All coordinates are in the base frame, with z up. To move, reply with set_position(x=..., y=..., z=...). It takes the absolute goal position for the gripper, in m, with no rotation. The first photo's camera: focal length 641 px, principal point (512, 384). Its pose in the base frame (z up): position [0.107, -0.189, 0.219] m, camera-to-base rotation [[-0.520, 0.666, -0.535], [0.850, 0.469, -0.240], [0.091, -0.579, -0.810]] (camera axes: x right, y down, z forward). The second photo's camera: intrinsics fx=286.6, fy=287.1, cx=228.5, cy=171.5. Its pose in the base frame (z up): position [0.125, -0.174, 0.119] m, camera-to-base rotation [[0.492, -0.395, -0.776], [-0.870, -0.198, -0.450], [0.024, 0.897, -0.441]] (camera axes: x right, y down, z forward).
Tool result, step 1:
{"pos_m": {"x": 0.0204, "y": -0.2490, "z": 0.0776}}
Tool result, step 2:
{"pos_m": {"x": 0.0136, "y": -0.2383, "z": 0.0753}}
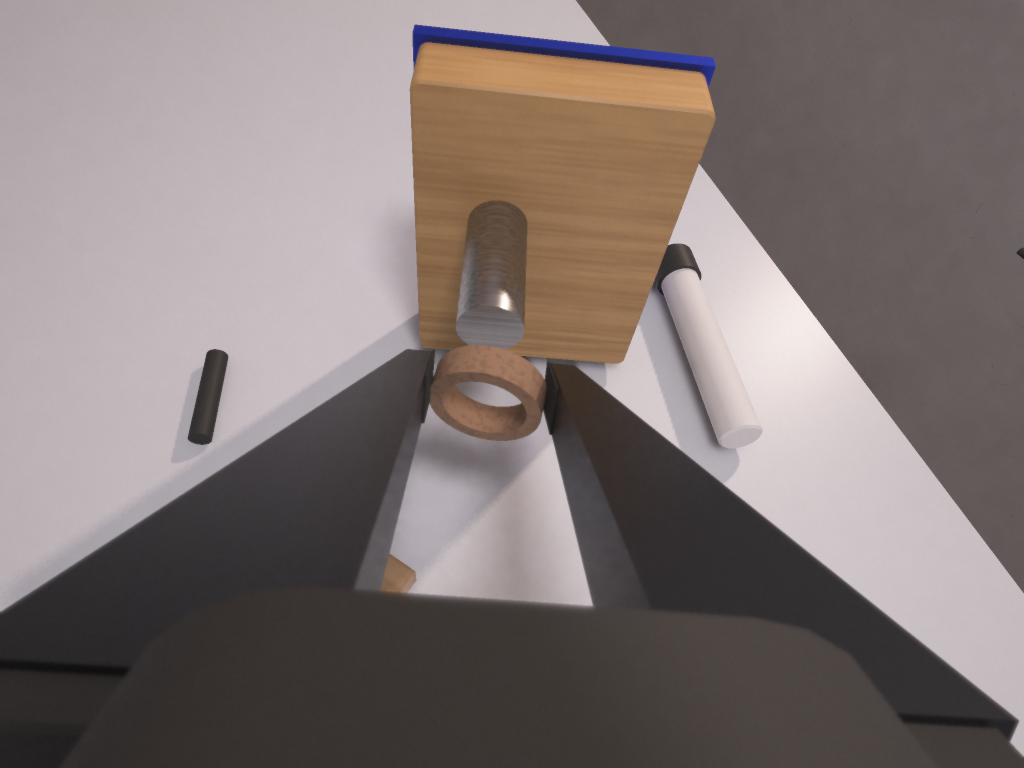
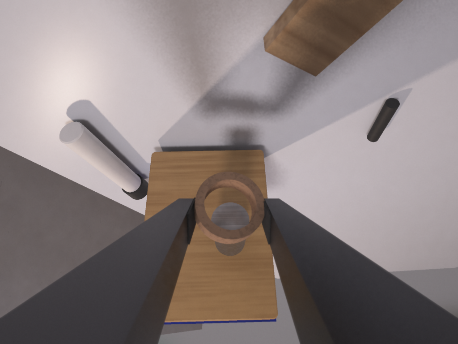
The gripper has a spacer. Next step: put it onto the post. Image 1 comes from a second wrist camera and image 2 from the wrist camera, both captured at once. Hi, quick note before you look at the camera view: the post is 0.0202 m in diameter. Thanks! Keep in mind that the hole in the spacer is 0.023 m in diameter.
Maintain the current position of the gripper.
set_position(x=0.0136, y=-0.2383, z=0.0753)
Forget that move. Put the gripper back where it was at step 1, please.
set_position(x=0.0204, y=-0.2490, z=0.0776)
